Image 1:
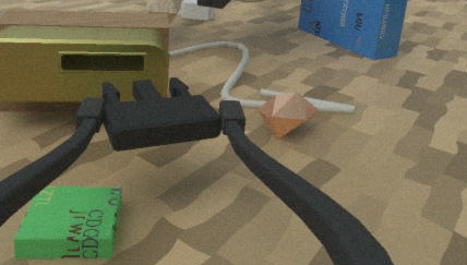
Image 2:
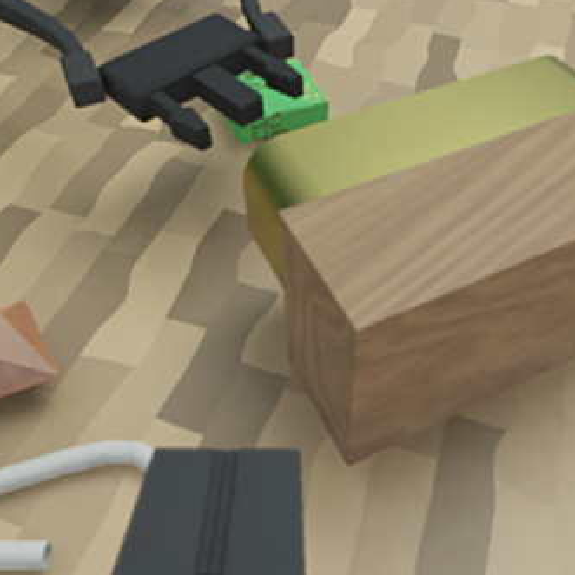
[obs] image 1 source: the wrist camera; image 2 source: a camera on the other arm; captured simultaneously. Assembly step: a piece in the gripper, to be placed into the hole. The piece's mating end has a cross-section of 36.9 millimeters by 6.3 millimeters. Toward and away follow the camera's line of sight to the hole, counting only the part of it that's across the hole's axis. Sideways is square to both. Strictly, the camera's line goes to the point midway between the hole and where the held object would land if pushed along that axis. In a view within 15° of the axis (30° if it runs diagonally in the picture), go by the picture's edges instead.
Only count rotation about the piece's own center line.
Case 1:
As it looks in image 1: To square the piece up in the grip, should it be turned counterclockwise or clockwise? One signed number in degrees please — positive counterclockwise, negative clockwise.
2.2

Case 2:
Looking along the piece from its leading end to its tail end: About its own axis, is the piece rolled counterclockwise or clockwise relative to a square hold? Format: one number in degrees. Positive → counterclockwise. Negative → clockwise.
2.2
